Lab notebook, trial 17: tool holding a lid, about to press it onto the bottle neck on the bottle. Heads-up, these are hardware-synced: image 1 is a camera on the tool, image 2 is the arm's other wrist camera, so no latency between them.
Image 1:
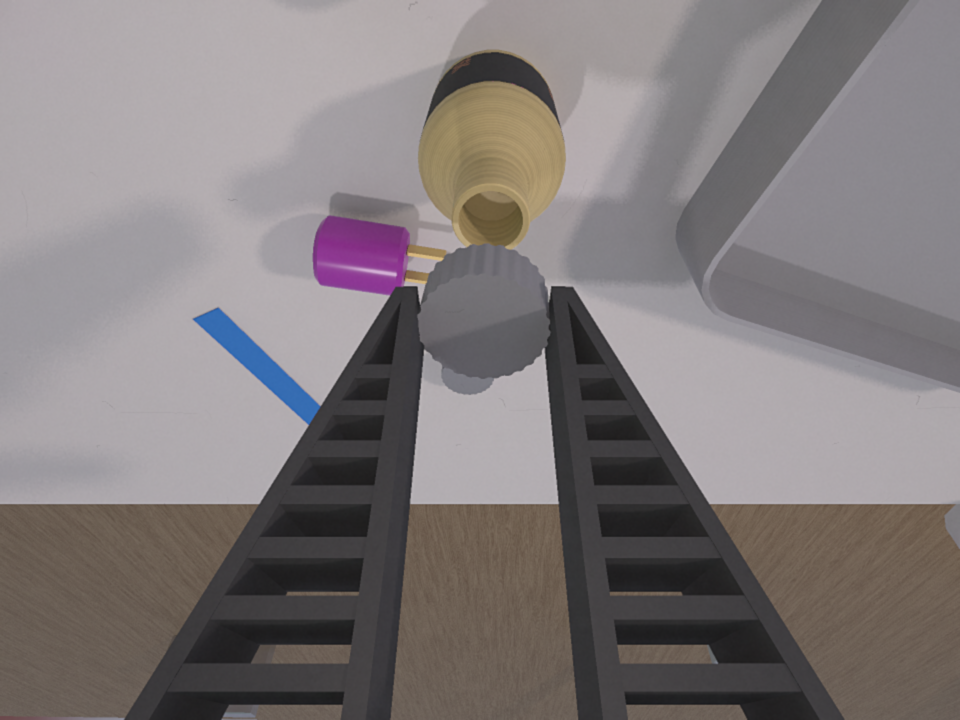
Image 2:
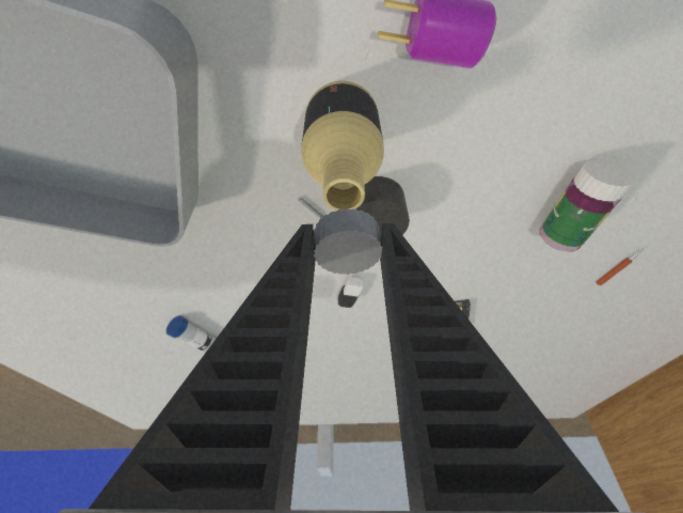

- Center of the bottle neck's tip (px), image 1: [490, 221]
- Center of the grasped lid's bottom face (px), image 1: [486, 298]
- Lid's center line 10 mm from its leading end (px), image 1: [483, 326]
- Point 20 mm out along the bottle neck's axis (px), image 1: [489, 264]
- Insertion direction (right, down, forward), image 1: [0.02, -0.67, 0.74]
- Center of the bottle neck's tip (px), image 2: [343, 196]
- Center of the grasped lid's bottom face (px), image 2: [346, 232]
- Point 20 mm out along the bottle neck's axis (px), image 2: [344, 225]
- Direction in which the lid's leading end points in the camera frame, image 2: [-0.05, -0.77, 0.63]
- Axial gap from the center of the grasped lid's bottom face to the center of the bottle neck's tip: 28.0 mm
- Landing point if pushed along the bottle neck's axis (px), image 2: [345, 190]
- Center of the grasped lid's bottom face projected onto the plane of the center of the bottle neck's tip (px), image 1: [487, 233]
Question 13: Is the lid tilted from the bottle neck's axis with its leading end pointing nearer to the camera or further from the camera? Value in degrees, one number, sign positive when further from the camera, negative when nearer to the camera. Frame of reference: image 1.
2
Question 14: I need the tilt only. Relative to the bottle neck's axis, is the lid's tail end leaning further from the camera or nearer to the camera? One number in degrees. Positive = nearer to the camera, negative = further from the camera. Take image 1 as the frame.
2
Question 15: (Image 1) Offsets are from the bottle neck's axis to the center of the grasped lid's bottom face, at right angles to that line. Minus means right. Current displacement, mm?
0.7 mm
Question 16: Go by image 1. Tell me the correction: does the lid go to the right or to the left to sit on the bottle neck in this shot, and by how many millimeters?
To the right, 0.7 millimeters
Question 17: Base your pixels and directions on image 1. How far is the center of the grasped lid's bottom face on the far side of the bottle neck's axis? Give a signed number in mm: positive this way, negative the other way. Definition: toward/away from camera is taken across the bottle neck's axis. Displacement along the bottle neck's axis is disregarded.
3.5
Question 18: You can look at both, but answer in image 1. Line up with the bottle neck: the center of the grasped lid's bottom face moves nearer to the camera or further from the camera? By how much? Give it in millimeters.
Nearer, 3.5 mm
